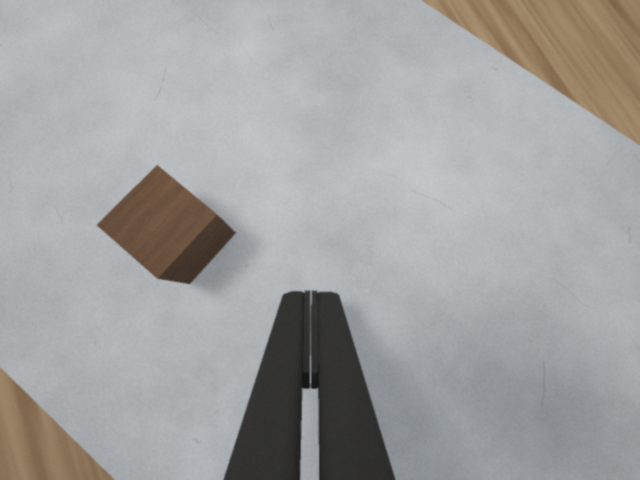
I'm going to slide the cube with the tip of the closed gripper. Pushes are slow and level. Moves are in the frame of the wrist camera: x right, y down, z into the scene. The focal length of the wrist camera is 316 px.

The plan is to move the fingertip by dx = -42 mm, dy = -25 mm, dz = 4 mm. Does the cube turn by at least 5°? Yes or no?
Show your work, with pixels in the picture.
The push goes from (310, 298) to (192, 224).
In the picture, it goes mostly left.
The center of mass is at (174, 229).
The push's line passes above the center of mass.
Pushing left, above the center of mass, turns it counterclockwise.
Answer: Yes
